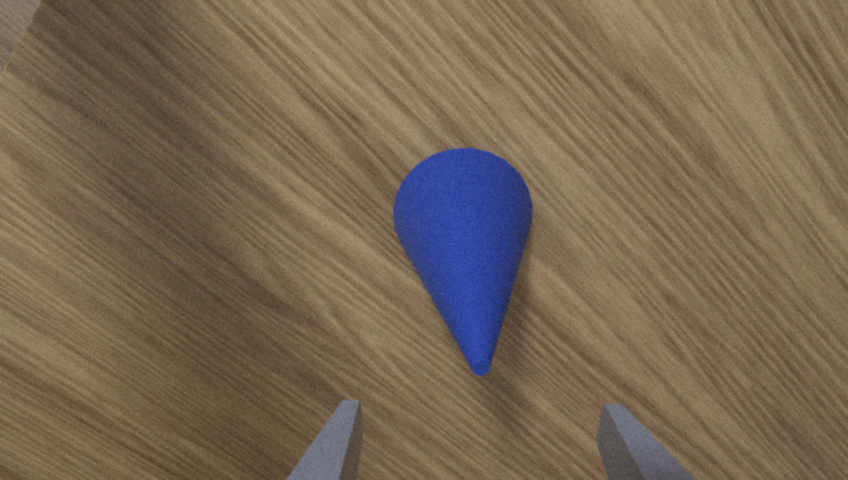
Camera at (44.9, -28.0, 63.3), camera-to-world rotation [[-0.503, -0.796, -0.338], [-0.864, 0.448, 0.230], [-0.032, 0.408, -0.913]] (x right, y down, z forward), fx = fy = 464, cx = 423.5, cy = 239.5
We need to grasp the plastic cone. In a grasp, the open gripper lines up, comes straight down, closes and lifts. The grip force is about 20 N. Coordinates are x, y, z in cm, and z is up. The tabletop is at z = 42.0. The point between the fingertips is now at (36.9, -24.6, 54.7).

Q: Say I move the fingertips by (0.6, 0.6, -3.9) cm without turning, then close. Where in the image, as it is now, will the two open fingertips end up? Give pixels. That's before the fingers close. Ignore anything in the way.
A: (355, 318) and (536, 319)

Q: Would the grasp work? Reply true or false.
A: true

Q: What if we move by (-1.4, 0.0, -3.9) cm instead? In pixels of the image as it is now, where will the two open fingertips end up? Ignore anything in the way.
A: (402, 356) and (578, 358)

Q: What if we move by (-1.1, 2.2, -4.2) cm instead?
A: (345, 371) and (512, 373)

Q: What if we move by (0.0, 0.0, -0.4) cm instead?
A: (364, 404) and (594, 408)

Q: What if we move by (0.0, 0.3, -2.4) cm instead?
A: (365, 359) and (563, 362)
